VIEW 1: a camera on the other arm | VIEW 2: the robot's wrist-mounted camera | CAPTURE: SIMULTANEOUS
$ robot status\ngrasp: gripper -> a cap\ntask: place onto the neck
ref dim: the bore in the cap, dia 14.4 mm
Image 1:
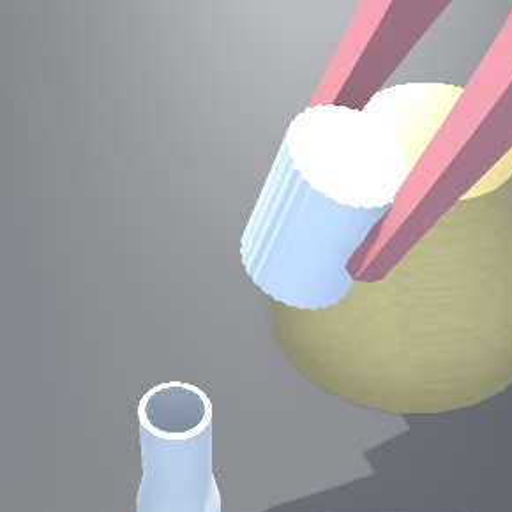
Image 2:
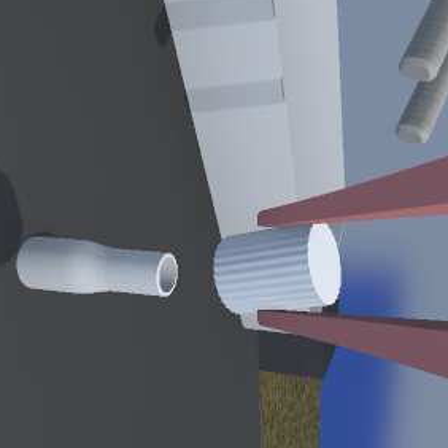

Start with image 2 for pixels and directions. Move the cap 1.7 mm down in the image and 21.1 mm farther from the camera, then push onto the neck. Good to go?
No. Tilt the cap's back end 11 degrees down in the image and 12 degrees farther from the camera, pivoting on its leading end. Then make that move, and push it straight on.
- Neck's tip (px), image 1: [175, 409]
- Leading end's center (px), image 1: [296, 260]
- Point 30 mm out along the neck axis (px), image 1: [170, 284]
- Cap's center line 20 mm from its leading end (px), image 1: [341, 171]
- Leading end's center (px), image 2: [235, 274]
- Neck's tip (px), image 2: [168, 274]
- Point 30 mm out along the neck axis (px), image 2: [265, 283]
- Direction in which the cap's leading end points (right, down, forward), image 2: [-0.88, 0.12, 0.46]
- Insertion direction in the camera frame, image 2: [-0.96, -0.08, 0.28]
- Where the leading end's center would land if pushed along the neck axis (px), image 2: [130, 265]
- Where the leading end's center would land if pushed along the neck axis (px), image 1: [287, 380]
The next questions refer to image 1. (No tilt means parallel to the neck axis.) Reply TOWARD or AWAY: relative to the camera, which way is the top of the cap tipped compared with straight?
TOWARD
